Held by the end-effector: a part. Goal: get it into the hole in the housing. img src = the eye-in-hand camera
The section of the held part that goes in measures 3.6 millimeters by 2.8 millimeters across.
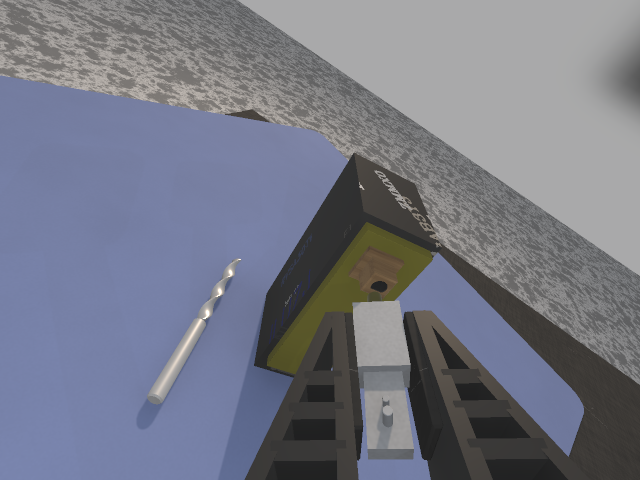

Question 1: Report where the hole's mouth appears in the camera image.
(379, 287)
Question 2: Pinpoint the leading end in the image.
(374, 296)
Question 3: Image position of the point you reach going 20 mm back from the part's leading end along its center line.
(381, 363)
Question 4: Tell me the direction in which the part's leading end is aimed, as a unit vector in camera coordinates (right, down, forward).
[0.05, -0.59, 0.81]
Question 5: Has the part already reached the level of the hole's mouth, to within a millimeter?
no
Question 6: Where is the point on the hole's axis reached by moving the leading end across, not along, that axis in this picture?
(380, 295)
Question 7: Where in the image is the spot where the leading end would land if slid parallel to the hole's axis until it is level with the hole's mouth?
(373, 288)
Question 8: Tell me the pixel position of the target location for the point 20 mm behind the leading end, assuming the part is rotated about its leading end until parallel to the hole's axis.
(384, 364)
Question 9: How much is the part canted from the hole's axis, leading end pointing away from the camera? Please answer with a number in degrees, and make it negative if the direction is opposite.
2
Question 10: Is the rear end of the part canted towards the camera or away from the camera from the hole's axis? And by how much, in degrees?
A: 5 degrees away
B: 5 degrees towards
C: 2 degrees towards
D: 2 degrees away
C
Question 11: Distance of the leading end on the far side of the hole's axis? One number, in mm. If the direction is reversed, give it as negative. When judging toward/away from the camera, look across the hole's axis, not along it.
0.2
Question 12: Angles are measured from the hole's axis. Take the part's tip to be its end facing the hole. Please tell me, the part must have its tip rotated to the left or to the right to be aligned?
To the left.
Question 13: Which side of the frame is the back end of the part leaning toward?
Left
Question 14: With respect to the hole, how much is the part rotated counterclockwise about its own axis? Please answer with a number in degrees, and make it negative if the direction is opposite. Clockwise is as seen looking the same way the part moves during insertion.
34
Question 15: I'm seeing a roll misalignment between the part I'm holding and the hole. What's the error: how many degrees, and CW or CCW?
34° CCW
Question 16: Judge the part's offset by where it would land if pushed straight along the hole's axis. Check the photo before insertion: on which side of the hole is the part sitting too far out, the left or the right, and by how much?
The left, 1.6 mm
